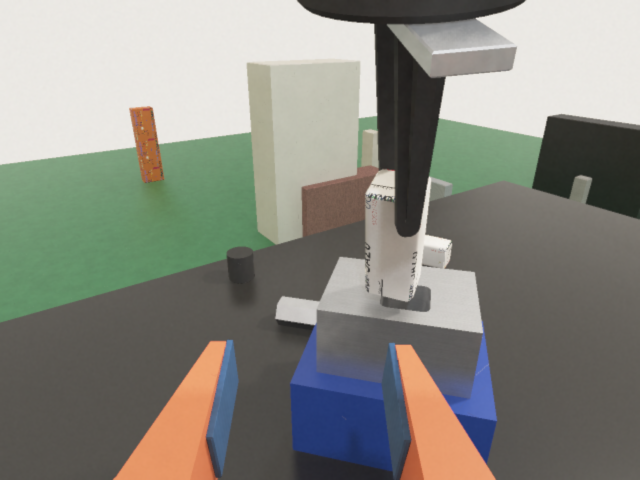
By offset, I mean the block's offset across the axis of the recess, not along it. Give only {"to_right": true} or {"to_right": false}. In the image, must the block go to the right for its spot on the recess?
{"to_right": true}
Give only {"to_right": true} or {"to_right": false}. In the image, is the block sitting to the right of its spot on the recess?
{"to_right": false}
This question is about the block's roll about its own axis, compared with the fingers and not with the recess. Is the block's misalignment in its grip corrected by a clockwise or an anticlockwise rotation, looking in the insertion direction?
Anticlockwise
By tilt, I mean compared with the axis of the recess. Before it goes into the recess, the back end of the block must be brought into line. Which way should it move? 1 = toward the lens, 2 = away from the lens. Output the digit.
2
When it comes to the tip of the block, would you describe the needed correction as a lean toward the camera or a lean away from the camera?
Toward
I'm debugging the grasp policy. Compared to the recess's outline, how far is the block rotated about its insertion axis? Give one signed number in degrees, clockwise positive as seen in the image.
8°
